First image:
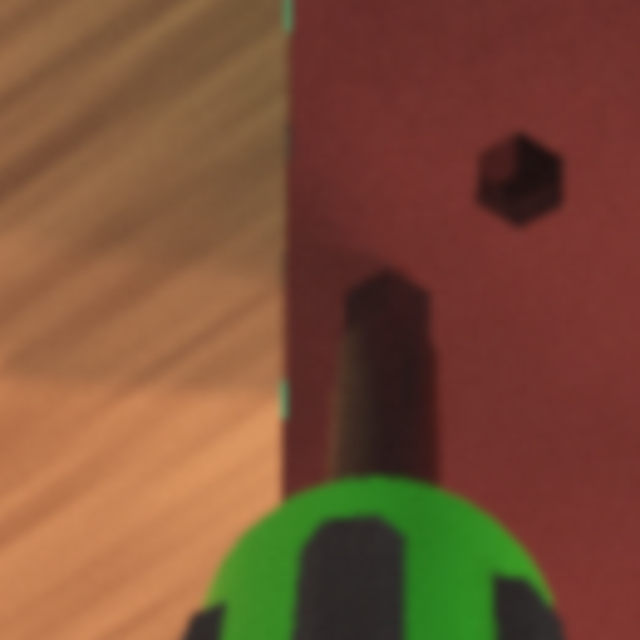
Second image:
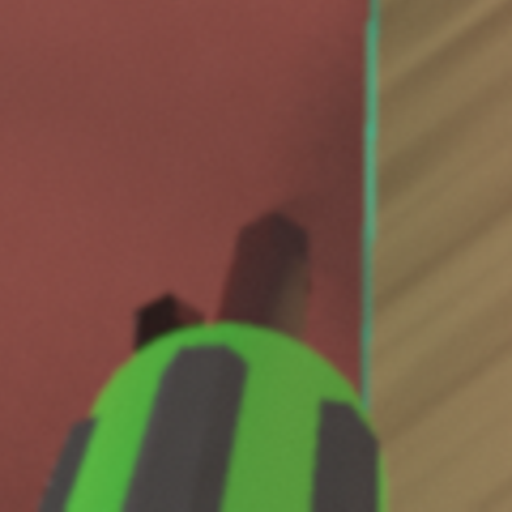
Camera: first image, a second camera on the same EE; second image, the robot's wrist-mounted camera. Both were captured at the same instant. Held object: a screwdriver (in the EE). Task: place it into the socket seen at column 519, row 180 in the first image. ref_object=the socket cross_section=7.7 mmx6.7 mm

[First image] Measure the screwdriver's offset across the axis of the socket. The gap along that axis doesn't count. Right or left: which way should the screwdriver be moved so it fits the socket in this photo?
right
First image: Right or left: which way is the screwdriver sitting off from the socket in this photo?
left
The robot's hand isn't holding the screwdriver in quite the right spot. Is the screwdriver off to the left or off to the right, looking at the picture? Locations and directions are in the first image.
It's off to the left.
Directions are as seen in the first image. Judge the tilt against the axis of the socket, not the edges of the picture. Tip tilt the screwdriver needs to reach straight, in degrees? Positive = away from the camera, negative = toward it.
+3°
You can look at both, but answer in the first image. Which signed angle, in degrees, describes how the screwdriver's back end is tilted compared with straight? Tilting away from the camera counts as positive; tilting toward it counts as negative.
+3°
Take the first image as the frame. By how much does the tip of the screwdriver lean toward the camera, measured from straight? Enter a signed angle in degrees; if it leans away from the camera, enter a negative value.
3°
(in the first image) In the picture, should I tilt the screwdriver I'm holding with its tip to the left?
No
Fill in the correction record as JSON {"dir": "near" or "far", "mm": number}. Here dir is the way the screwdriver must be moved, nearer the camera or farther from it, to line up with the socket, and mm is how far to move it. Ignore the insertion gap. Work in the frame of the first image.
{"dir": "near", "mm": 10.2}
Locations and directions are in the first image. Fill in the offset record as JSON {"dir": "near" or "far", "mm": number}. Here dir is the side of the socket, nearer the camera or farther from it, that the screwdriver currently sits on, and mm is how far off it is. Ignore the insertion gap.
{"dir": "far", "mm": 10.2}
